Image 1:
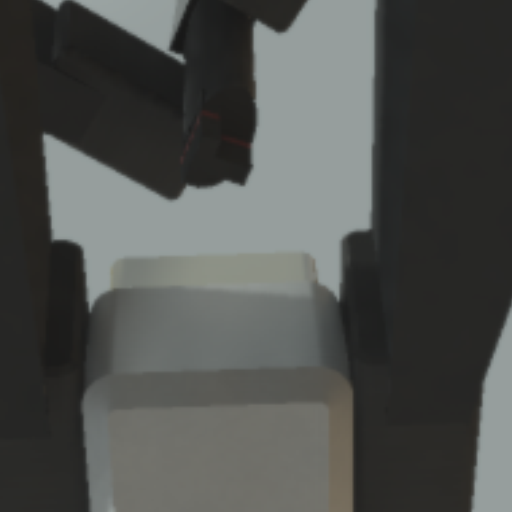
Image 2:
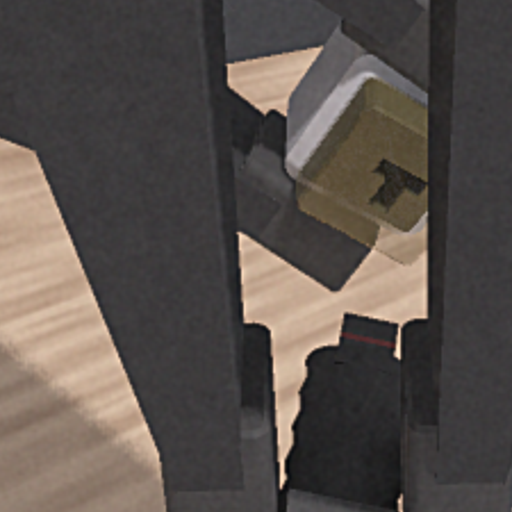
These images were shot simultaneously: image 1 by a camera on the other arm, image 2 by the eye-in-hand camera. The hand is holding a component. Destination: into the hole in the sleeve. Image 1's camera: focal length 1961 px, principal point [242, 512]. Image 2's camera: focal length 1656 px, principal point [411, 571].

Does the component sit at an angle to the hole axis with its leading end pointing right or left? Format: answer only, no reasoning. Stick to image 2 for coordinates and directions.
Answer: right
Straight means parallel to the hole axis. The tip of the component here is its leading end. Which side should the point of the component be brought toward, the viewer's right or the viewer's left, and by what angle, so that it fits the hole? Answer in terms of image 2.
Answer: The viewer's left, 6°
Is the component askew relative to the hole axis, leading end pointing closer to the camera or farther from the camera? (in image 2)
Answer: farther
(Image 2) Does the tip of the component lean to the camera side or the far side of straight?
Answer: It leans to the far side, by 3°.
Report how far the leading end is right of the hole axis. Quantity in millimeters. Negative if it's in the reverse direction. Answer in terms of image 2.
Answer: -3.2
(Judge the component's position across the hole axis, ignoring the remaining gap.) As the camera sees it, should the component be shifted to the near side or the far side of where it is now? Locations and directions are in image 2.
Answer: the far side
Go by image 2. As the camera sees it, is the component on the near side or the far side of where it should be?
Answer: the near side
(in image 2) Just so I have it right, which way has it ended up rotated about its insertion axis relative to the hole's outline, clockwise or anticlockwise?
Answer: Anticlockwise
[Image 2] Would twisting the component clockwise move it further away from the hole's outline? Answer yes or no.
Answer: No
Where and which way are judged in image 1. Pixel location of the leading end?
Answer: [220, 168]
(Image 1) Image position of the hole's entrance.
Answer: [215, 342]
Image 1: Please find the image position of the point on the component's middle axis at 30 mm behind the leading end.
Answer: [217, 22]
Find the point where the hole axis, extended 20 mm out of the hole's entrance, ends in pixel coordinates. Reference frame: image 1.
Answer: [212, 238]
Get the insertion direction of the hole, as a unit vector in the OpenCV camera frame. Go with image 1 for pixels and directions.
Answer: [0.03, 0.56, -0.83]
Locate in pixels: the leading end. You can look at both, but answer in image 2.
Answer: [367, 338]
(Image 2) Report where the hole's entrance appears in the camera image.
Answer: [391, 190]
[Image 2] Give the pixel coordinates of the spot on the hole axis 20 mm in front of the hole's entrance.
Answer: [395, 295]
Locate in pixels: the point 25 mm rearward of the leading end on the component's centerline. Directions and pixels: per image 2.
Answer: [341, 493]
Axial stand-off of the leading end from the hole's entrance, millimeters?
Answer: 28.6 mm
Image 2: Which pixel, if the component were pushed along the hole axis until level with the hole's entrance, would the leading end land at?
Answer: [363, 184]
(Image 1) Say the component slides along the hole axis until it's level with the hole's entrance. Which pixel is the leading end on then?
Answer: [226, 309]
